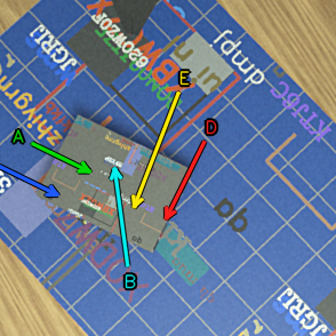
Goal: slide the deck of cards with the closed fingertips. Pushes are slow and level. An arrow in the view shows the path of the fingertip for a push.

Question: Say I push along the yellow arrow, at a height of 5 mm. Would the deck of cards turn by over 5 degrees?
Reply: Yes.

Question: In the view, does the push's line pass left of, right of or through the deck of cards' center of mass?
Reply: Right of it

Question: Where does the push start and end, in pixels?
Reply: From [178, 92] to [134, 206]
